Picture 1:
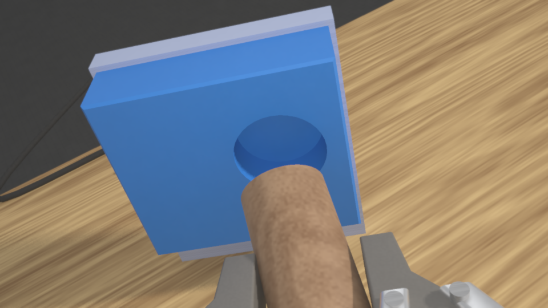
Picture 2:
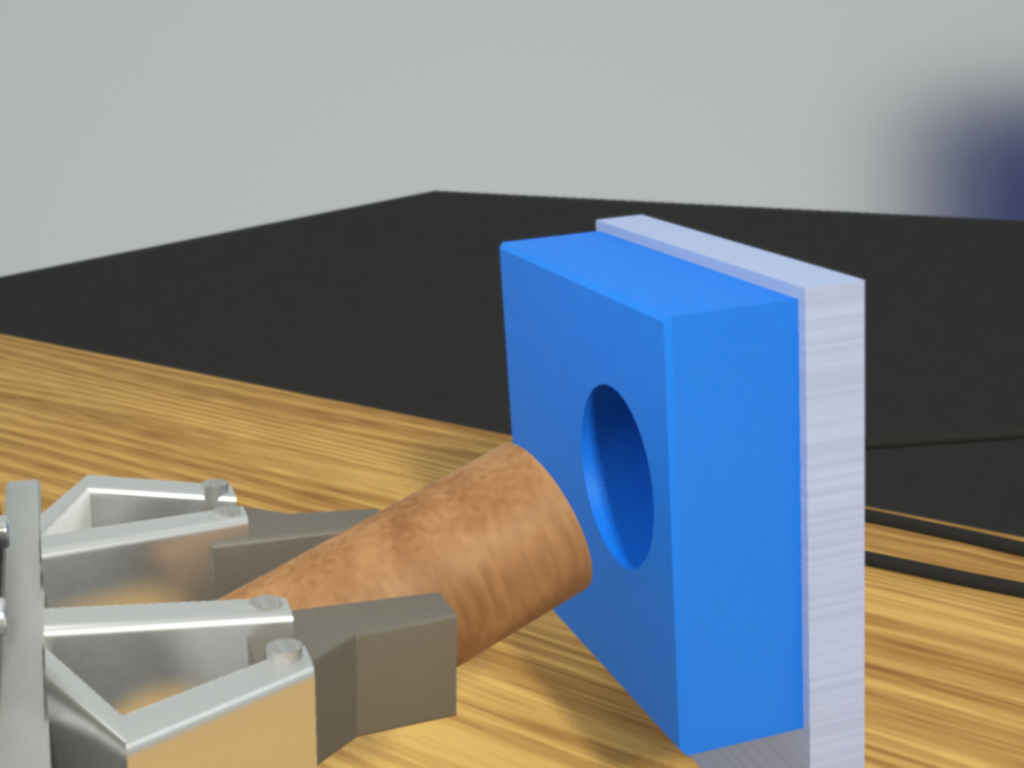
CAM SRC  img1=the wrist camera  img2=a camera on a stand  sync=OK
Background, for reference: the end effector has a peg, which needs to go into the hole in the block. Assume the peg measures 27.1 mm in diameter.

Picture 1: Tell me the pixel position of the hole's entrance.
[280, 153]
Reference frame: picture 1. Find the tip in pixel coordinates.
[282, 191]
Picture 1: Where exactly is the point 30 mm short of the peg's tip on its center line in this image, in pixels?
[309, 277]
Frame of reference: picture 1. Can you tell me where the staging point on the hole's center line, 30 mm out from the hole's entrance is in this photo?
[283, 219]
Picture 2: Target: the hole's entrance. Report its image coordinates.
[615, 476]
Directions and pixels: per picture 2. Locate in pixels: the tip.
[542, 516]
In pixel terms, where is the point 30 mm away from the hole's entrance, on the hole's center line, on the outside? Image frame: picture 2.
[440, 507]
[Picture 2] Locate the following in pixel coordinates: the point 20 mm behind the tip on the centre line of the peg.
[439, 576]
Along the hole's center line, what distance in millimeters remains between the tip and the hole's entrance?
12.8 mm
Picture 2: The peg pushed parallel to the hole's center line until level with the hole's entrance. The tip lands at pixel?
[615, 503]
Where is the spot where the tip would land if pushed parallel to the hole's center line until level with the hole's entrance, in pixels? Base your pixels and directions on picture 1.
[281, 165]
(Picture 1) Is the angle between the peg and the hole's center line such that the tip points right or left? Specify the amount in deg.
Left, 12.3°
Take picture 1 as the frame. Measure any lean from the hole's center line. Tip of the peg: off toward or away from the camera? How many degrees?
Toward, 14.3°
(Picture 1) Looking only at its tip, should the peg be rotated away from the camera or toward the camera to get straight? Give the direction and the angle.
Away from the camera, 14.3°
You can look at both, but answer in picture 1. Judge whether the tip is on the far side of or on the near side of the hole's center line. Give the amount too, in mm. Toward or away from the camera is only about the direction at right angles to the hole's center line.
Far side, 4.9 mm
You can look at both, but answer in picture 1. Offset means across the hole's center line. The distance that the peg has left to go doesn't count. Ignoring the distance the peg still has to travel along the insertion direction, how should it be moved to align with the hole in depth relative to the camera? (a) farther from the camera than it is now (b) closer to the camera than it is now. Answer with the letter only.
b
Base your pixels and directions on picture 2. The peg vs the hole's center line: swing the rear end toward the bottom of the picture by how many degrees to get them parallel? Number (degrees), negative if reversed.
-18.4
